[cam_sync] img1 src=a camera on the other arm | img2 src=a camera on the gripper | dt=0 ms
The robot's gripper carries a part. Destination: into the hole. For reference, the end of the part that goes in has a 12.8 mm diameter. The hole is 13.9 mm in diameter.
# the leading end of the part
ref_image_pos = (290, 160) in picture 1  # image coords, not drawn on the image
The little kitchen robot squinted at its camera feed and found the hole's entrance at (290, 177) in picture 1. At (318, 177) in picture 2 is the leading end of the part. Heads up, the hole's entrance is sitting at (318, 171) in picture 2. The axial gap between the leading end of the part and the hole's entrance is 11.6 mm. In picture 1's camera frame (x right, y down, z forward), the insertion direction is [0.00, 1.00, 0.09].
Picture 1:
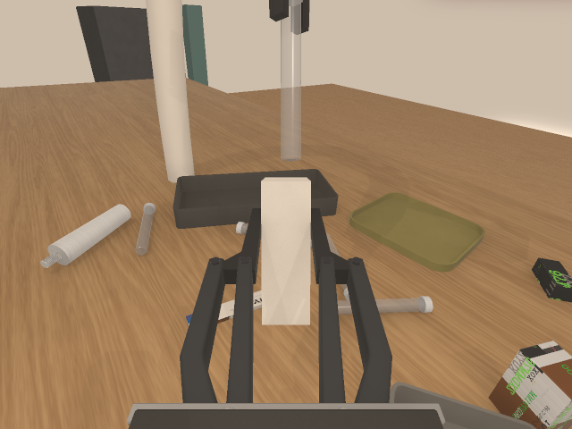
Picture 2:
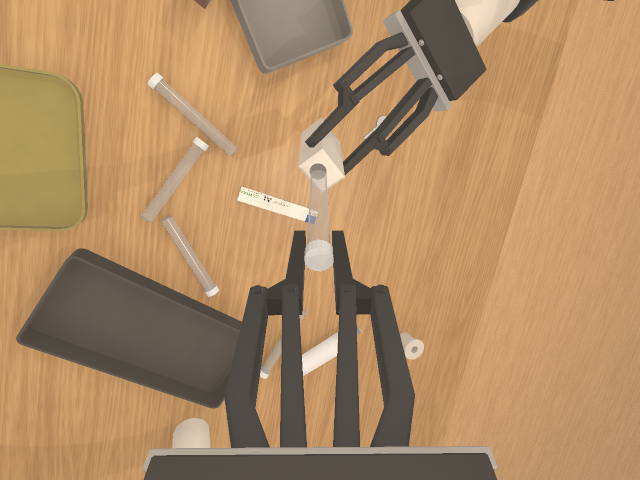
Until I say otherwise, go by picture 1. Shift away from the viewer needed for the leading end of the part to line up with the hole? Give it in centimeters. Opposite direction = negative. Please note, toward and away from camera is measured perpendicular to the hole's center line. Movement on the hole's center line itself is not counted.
0.05
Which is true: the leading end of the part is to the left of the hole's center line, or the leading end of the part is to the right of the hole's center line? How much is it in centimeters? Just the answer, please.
right, 0.01 cm
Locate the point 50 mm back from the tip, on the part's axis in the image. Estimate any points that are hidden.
(290, 80)
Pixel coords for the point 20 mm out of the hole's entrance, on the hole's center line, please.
(290, 146)
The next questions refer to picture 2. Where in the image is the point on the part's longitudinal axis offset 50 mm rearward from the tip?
(318, 208)
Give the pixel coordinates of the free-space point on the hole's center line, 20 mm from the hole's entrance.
(318, 181)
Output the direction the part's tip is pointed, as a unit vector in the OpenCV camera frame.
[-0.01, -0.56, 0.83]
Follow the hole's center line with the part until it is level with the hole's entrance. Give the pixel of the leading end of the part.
(318, 171)
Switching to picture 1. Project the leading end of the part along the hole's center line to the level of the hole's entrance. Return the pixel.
(290, 177)
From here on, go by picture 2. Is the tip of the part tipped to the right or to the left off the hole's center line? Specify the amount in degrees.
0°
